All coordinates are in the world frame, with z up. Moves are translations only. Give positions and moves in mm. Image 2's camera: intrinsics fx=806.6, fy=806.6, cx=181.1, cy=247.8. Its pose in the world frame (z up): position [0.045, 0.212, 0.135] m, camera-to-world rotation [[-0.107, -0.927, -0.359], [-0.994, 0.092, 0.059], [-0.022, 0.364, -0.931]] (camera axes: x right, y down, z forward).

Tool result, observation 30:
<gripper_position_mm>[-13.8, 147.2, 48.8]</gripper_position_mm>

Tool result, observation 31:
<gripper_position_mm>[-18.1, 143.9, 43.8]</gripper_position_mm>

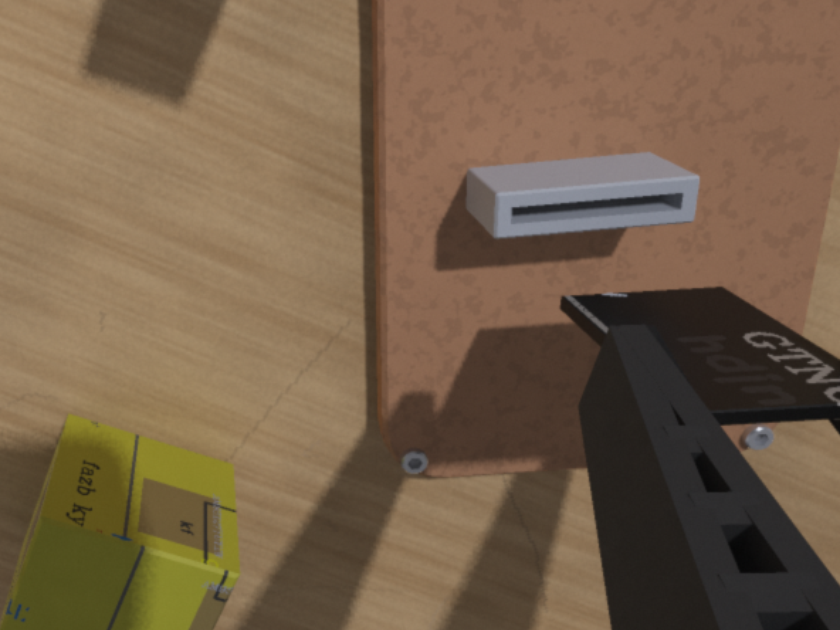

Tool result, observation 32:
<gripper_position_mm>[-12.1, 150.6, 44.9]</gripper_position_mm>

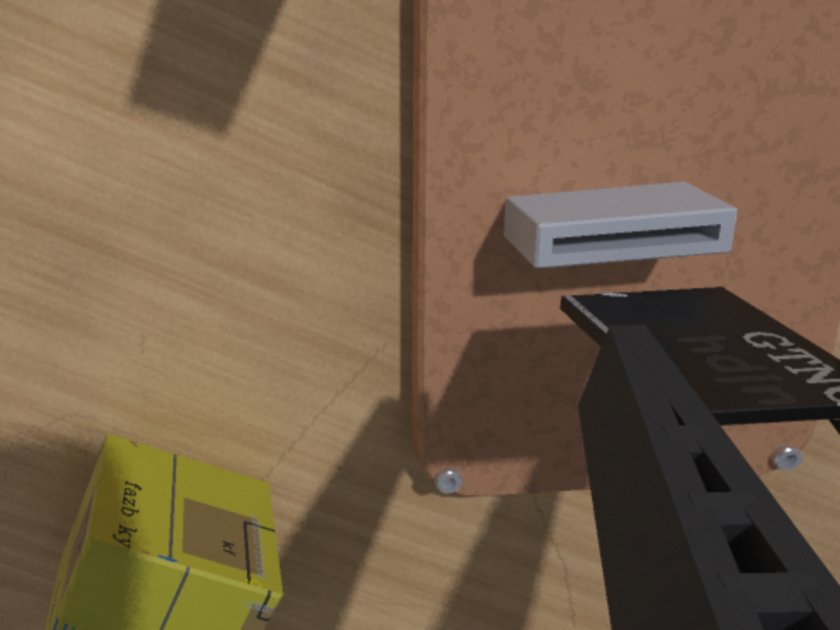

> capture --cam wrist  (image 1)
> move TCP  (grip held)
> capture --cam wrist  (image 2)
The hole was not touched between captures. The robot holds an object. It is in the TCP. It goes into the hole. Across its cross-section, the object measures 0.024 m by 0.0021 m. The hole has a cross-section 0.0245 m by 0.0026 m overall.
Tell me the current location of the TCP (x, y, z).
[-12.1, 150.6, 44.9]

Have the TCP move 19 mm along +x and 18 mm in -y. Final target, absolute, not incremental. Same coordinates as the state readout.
[6.9, 132.6, 44.9]
